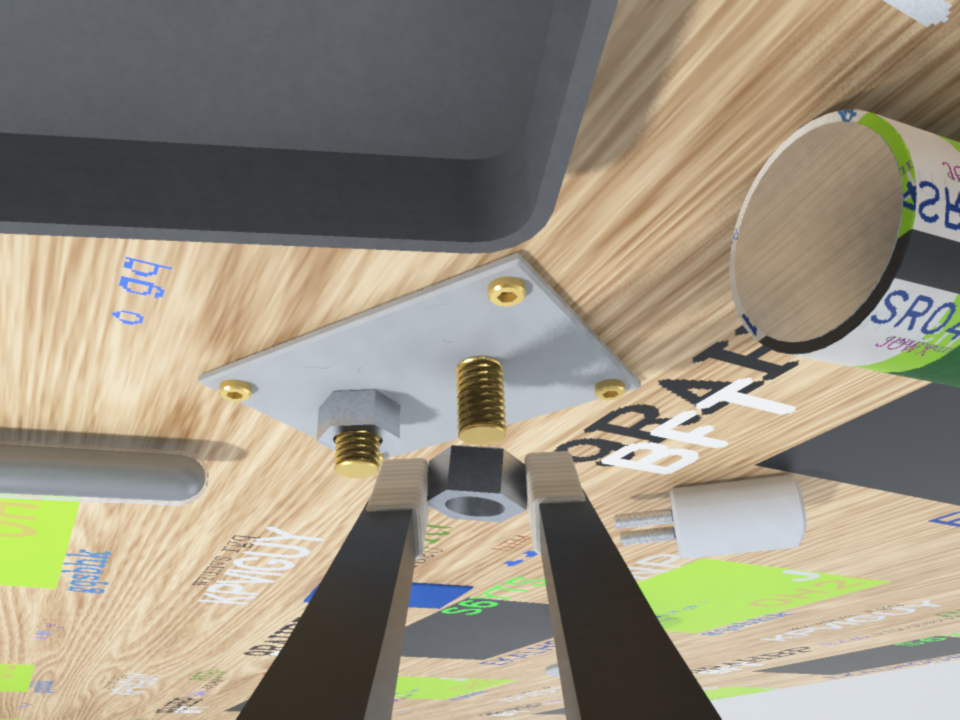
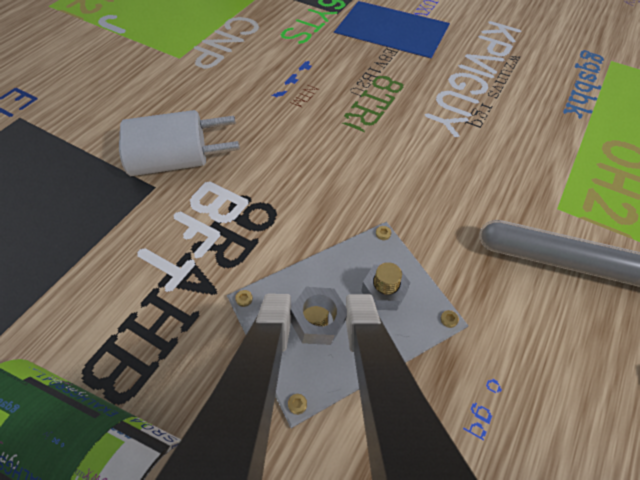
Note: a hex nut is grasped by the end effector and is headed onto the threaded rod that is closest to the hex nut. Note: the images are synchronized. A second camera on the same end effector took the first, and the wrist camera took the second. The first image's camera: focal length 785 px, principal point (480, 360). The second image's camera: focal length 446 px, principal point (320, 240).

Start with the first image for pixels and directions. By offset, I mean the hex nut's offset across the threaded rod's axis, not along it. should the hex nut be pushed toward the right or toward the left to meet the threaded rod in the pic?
toward the right
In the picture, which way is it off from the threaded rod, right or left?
left
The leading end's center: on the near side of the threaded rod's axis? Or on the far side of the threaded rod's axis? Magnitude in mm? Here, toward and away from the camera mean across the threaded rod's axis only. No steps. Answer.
8.2 mm to the near side
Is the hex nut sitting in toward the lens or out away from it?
in
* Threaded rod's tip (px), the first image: (482, 436)
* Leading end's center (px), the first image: (479, 462)
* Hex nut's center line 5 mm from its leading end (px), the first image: (476, 488)
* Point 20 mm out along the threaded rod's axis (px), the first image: (486, 534)
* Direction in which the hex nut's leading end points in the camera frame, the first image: [0.08, -0.87, 0.48]
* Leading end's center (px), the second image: (316, 321)
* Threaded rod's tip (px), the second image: (315, 309)
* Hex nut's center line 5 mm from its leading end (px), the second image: (318, 314)
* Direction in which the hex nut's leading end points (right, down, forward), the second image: [-0.13, 0.56, 0.82]
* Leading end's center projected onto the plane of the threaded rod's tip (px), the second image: (316, 331)
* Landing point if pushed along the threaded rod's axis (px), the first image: (477, 419)
